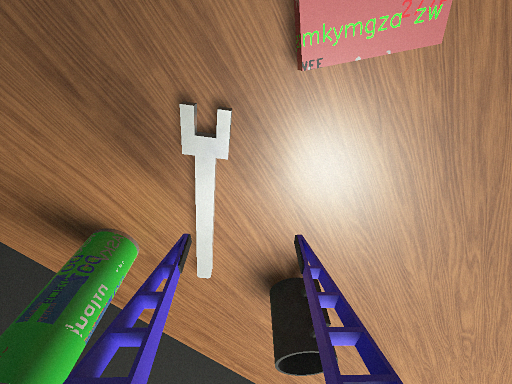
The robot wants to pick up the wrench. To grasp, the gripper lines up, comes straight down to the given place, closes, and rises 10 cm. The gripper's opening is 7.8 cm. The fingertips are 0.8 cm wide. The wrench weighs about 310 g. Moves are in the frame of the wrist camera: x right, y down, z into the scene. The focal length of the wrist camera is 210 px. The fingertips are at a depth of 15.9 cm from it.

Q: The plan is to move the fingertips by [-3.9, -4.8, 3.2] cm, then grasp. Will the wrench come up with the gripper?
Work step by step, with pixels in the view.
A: Open fingertips: [159, 176] and [245, 178]
Their height above the table: 0.6 cm
Way in: clear.
The fingers overlap it by 0.4 cm from their tips.
Width at the pads: 1.7 cm
Once gripped, the pads press on it about 5° from head-on.
Weight: about 310 g
Center of mass: [205, 204], 3.1 cm horizontally from the middle of where it's gripped
The pads can hold that.
Answer: Yes.

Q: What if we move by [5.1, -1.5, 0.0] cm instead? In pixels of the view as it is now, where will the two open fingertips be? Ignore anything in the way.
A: [258, 217] and [361, 218]

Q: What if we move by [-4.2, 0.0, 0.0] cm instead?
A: [136, 237] and [239, 238]

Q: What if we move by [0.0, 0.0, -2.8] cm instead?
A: [177, 247] and [302, 248]

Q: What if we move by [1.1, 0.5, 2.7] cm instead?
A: [213, 236] and [301, 236]
